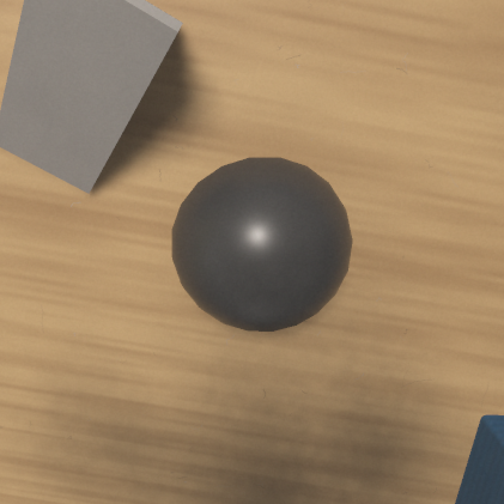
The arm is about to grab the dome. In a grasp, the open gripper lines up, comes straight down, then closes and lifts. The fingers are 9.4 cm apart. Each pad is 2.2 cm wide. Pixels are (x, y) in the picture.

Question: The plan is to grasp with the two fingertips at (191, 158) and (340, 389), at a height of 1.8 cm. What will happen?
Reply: It slips out of the fingers as they lift.
